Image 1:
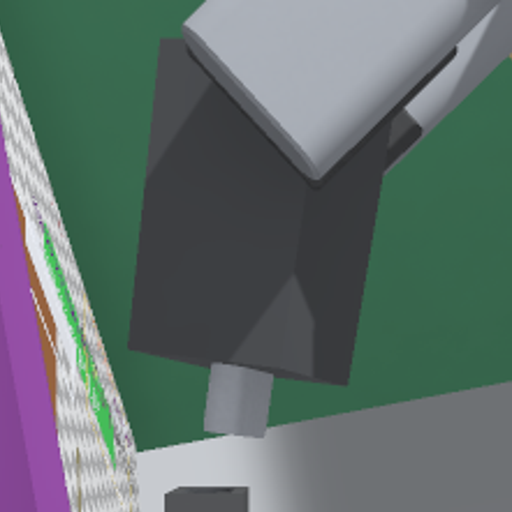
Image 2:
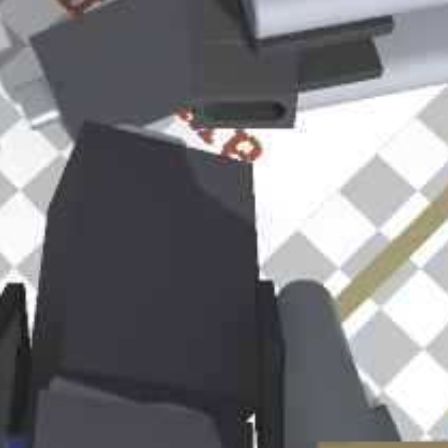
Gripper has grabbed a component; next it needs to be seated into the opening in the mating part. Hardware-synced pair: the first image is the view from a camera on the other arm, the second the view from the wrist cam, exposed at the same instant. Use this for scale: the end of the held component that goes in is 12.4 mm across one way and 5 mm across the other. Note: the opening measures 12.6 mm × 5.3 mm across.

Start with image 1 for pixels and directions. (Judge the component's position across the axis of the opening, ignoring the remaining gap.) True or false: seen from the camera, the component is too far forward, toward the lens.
False
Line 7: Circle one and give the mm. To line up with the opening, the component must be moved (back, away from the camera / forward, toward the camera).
Forward, toward the camera, 14.1 mm
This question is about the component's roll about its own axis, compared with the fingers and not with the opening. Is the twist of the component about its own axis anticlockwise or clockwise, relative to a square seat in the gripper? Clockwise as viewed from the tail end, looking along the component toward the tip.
clockwise
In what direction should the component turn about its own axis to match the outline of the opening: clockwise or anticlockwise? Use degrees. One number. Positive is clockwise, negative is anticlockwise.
-22
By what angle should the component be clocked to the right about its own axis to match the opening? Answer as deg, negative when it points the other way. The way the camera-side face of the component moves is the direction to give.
22
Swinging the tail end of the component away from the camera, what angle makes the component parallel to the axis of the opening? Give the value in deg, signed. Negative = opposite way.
1
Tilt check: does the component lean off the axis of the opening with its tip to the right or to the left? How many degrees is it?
left, 8 degrees
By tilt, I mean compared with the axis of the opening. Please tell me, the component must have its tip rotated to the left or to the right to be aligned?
To the right.
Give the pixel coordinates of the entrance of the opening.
(209, 490)
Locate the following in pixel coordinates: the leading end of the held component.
(234, 434)
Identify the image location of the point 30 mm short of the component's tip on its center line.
(266, 201)
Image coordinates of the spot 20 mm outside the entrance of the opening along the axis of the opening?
(207, 318)
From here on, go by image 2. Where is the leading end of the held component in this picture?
(148, 141)
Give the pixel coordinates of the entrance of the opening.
(244, 112)
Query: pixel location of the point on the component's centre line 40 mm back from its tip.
(140, 383)
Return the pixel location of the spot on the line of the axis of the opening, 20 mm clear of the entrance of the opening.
(246, 228)
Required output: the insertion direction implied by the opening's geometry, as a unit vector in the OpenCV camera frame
[-0.01, -0.92, 0.40]
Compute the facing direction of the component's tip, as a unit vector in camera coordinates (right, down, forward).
[-0.02, -0.85, 0.52]
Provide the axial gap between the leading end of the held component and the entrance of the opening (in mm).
6.5 mm
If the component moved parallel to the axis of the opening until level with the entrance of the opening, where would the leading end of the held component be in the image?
(149, 104)
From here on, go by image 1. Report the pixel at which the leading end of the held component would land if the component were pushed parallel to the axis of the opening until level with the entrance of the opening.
(234, 484)
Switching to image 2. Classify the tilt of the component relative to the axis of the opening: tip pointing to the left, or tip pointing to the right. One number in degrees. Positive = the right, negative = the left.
0
